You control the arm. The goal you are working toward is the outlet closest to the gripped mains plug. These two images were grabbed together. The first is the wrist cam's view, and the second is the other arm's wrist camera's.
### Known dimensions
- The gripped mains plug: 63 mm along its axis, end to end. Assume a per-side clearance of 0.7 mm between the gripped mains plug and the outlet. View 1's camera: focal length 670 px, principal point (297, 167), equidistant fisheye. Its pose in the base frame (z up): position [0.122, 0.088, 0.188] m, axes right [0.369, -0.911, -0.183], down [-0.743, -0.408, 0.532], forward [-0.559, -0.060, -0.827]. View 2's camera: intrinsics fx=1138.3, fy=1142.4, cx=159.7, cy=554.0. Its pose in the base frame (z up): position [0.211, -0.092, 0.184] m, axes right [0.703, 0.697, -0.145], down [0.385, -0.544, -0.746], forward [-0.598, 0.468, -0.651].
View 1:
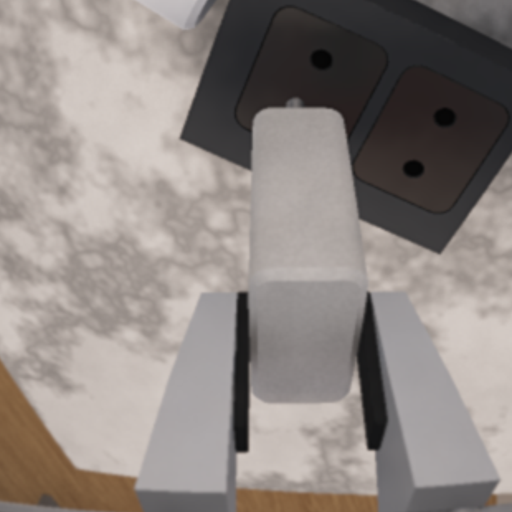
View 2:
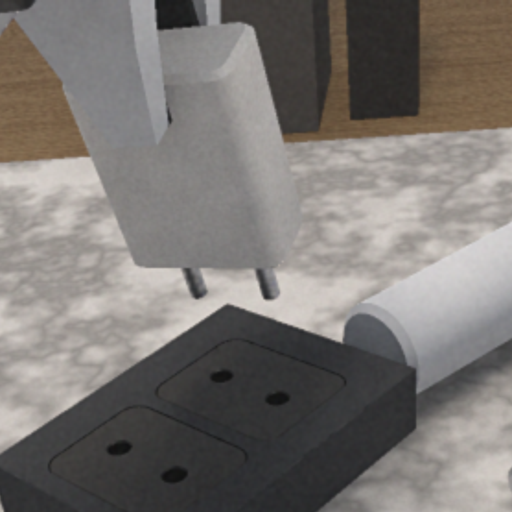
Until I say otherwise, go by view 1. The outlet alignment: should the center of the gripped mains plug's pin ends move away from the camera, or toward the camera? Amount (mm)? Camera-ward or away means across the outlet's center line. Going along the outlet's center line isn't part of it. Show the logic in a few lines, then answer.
View 1: tip at (294, 138), outlet at (308, 88)
View 2: tip at (235, 295), outlet at (249, 386)
Let g be the gap along the axis, d the offset away from view 1's camera, and s the offset to the right in view 1
s ≈ 1.3 mm
In view 1 it looks 12.4 mm out along the axis: 0.46 g + 0.89 d - 0.01 s = 12.4
In view 2 it looks 21.9 mm out along the axis: 0.84 g + 0.36 d - 0.41 s = 21.9
Solving: g = 26.6 mm, d = 0.2 mm
Final answer: 0.2 mm toward
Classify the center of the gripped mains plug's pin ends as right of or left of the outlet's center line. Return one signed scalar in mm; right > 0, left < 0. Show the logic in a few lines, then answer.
Tip at (294, 138), outlet at (308, 88)
Gap along the axis ≈ 26.7 mm
Pushed straight in, it lands at (312, 90)
Its miss has a component of 4.6 px right
Scale that way ≈ 3.63 px/mm
Offset = 4.6 / 3.63 = 1.3 mm
Final answer: 1.3
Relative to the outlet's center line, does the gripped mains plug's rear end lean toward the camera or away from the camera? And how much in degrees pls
1° away
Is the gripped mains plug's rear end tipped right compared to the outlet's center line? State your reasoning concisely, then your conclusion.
Tip at (294, 138)
50 mm back along its center line: (302, 295)
If it were straight, that would be at (242, 274)
The difference has a component of 63.8 px right
At about 5.45 px/mm, that's 63.8 / 5.45 = 11.7 mm
Its rear end leans asin(11.7 / 50) = 14° that way, so its tip points left
Final answer: yes
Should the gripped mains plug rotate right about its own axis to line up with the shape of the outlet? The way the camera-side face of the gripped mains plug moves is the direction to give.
yes
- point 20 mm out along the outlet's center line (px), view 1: (294, 122)
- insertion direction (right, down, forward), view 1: [0.18, -0.53, 0.83]
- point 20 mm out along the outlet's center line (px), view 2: (241, 317)
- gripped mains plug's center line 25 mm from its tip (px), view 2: (206, 208)
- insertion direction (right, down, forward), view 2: [0.14, 0.75, 0.65]
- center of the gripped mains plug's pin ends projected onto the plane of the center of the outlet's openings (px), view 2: (245, 389)
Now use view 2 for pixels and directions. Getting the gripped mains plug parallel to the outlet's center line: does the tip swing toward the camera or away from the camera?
toward
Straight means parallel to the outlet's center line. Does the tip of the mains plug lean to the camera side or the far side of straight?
It leans to the far side, by 10°.
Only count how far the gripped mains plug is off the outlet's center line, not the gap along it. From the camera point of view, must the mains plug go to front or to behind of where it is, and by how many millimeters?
To behind, 0.9 mm
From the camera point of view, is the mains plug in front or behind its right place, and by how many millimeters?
In front, 0.9 mm
